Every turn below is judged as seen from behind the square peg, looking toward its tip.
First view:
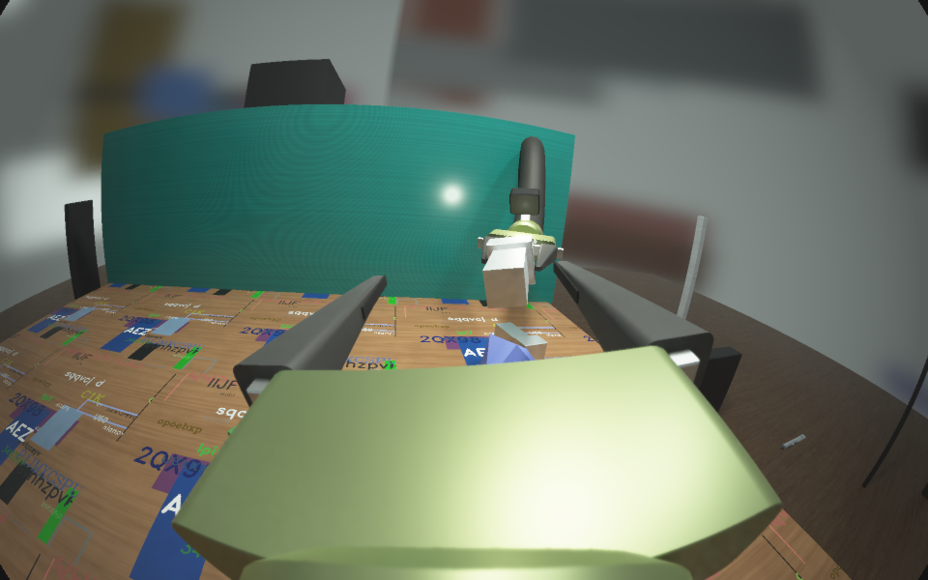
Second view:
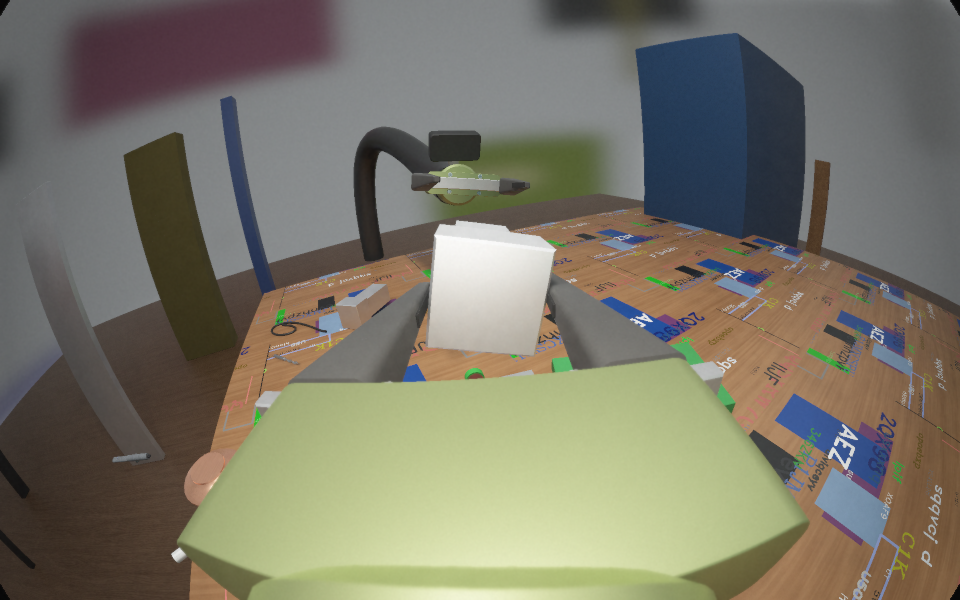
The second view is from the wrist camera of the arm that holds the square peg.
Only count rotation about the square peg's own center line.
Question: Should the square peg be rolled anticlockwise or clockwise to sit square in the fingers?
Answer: anticlockwise

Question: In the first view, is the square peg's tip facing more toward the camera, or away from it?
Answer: toward
